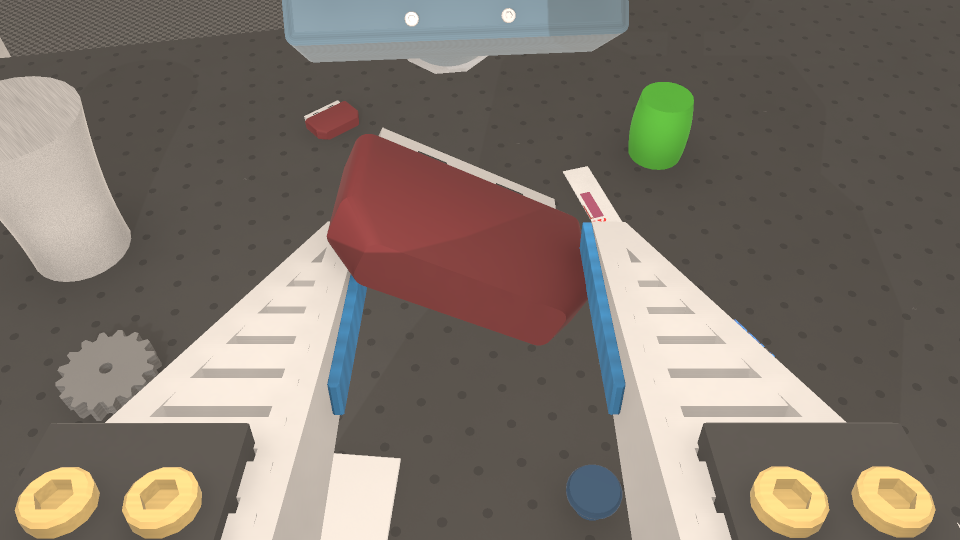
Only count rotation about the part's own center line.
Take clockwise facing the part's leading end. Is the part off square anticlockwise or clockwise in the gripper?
anticlockwise
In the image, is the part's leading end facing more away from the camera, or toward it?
away
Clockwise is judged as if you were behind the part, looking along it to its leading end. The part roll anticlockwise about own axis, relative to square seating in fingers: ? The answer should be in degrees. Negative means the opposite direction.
-26
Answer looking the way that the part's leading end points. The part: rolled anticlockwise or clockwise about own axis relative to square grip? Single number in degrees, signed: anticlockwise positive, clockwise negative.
-26
